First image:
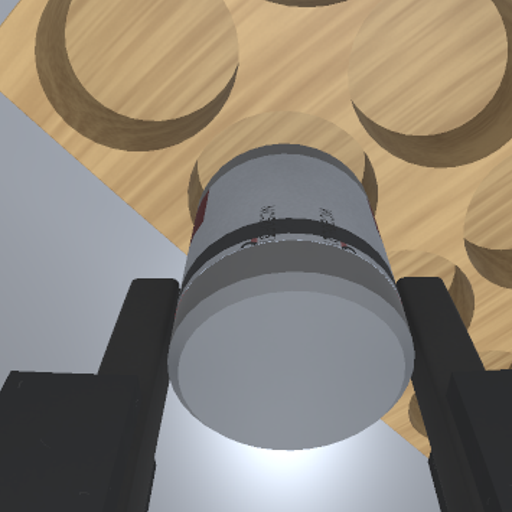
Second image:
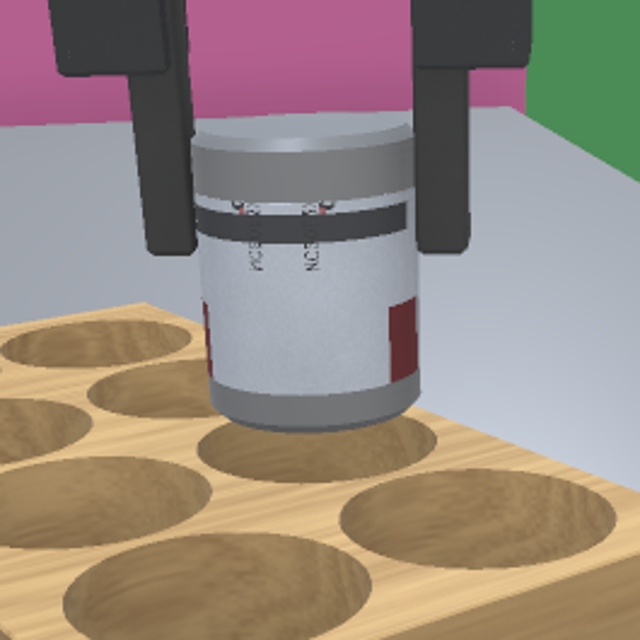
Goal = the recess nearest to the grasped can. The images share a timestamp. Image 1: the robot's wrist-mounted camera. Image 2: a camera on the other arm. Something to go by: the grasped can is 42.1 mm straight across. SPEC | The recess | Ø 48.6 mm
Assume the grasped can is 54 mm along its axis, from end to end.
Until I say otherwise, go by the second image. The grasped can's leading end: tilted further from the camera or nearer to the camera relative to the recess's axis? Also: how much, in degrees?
0.0°
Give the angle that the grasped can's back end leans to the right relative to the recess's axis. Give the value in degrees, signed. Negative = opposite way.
-0.1
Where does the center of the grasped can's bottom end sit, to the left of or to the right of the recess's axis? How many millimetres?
0 mm
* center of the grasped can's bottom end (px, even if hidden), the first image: (283, 220)
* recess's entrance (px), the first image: (283, 201)
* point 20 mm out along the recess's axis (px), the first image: (285, 243)
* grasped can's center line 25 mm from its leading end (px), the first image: (287, 281)
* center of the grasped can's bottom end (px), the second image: (316, 403)
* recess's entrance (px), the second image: (316, 442)
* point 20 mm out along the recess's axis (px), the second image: (312, 345)
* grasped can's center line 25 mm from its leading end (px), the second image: (310, 279)
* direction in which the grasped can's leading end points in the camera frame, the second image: [0.03, 0.91, 0.42]
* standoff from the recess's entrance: 8 mm
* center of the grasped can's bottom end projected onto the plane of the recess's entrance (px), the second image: (317, 440)
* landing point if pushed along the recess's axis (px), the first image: (283, 205)
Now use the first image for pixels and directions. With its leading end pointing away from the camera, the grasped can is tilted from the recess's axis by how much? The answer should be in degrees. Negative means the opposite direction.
0.1
